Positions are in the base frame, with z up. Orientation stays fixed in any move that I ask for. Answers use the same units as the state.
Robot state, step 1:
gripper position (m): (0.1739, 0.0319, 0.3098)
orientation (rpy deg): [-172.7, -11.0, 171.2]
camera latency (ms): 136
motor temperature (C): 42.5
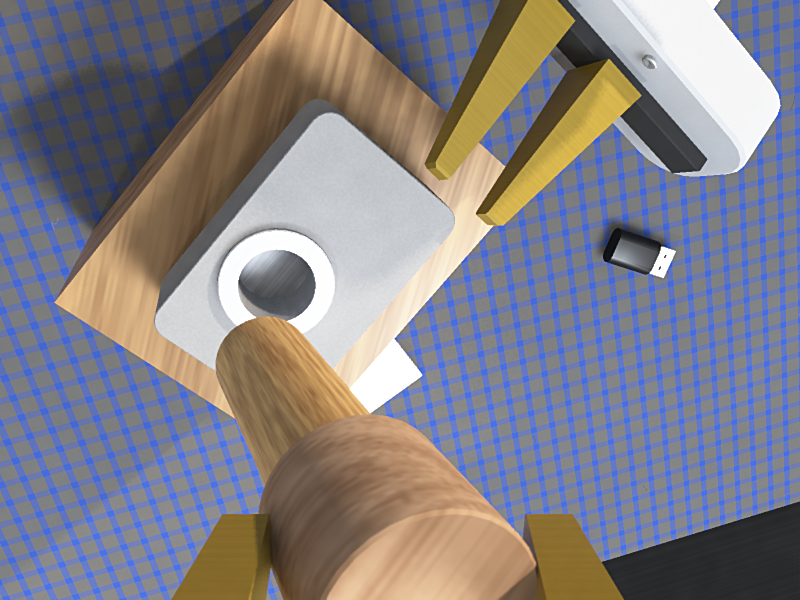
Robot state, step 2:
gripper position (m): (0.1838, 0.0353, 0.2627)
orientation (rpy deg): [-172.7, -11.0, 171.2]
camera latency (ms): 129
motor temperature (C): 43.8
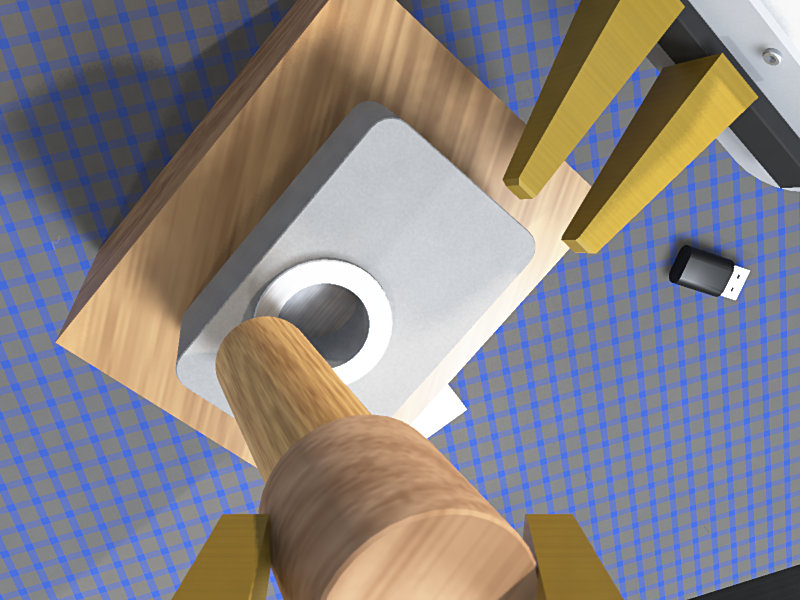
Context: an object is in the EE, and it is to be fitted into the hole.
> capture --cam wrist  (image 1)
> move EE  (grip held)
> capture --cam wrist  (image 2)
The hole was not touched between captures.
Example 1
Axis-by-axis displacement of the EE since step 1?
(0.0099, 0.0034, -0.0471)

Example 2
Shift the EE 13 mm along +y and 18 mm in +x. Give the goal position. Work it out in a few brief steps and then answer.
Now at (0.1838, 0.0353, 0.2627)
Move by (0.0180, 0.0130, 0.0000)
x: 0.1838 + 0.0180 = 0.2018
y: 0.0353 + 0.0130 = 0.0483
z: 0.2627 + 0.0000 = 0.2627
So: (0.2018, 0.0483, 0.2627)

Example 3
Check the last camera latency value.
129 ms
